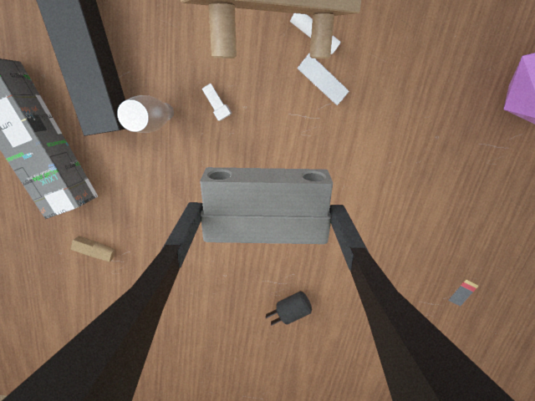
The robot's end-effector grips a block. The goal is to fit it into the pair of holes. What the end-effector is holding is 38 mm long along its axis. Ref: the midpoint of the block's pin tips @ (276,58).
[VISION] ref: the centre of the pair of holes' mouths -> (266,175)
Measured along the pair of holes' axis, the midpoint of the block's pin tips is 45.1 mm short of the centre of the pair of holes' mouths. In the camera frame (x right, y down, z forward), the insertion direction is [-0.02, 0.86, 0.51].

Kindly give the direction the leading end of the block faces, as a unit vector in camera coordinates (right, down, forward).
[-0.01, 0.89, 0.45]
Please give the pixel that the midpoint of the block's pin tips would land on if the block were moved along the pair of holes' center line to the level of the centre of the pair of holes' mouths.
(273,173)
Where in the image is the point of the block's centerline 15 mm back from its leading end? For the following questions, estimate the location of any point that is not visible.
(277,8)
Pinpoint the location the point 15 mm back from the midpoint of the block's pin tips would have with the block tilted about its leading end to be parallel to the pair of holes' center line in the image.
(277,8)
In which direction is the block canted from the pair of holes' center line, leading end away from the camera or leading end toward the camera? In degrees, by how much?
toward, 4°
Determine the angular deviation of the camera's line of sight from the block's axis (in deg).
89°
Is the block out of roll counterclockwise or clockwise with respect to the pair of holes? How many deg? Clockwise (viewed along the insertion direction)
counterclockwise, 32°
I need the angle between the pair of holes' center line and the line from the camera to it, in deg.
64°
